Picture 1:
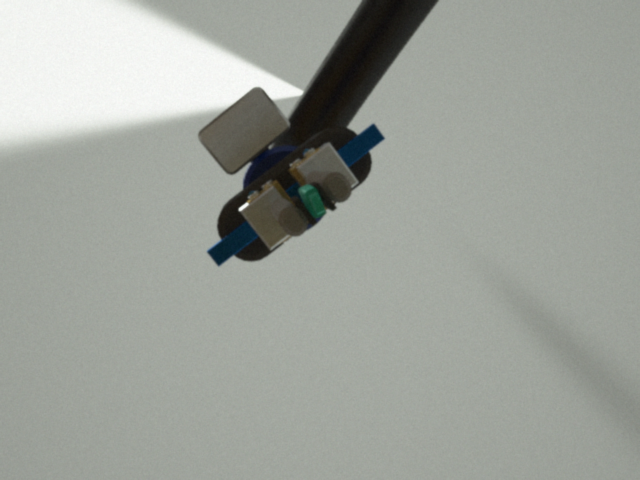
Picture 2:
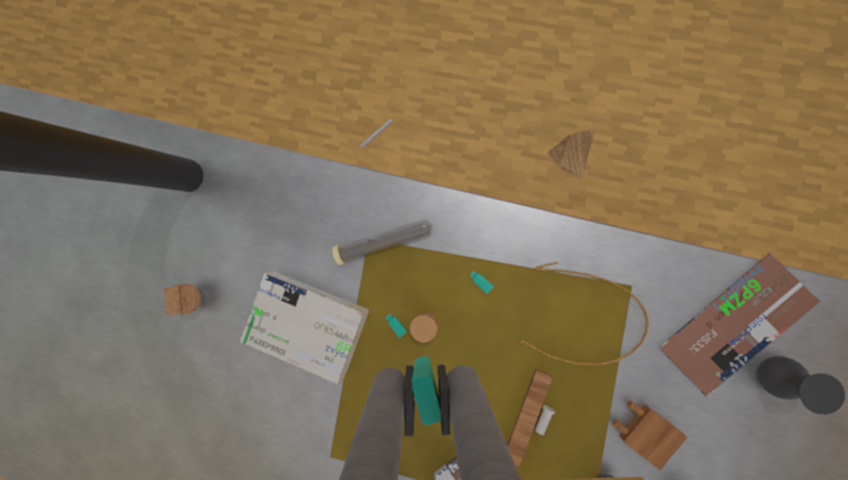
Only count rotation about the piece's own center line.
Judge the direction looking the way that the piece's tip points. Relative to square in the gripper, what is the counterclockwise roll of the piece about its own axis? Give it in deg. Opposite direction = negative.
13.6

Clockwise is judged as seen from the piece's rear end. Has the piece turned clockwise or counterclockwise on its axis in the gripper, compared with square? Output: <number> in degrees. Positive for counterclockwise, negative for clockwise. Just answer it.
13.6
